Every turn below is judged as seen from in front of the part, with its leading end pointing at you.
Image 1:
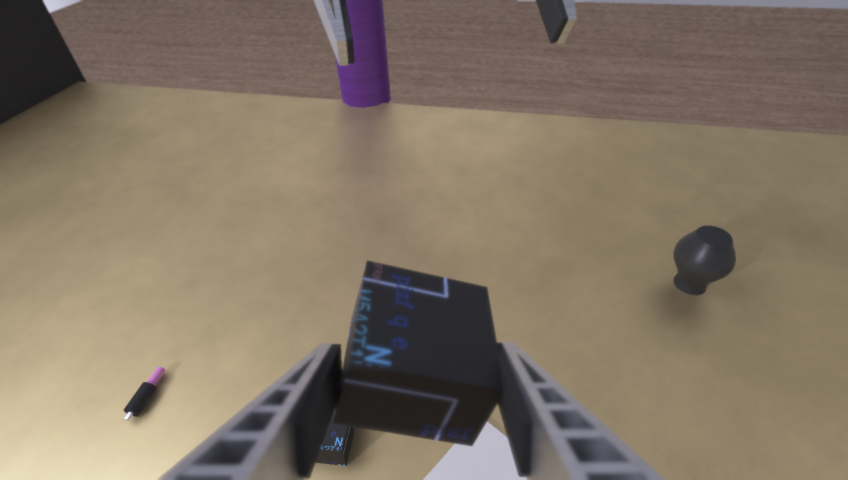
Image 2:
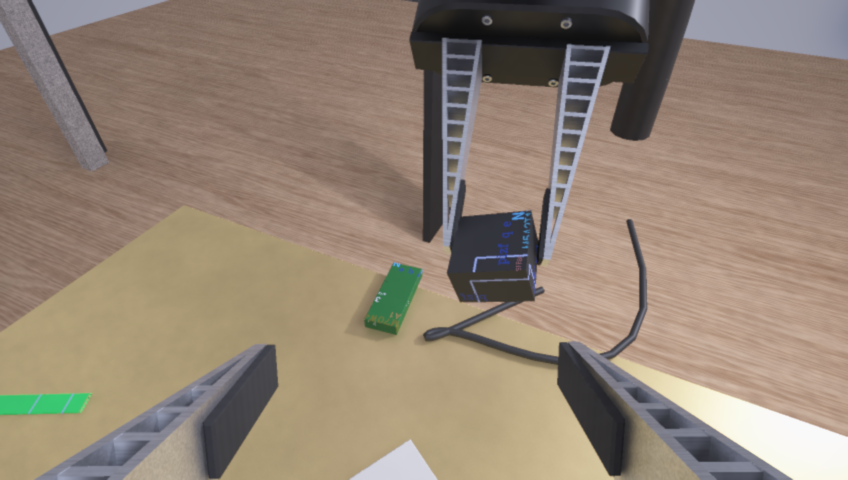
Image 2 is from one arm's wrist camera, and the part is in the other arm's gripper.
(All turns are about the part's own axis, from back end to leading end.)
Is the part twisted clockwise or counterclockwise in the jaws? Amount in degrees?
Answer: 16° counterclockwise
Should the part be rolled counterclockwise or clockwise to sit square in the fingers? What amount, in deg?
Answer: 16° clockwise
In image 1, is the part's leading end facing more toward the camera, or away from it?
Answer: away
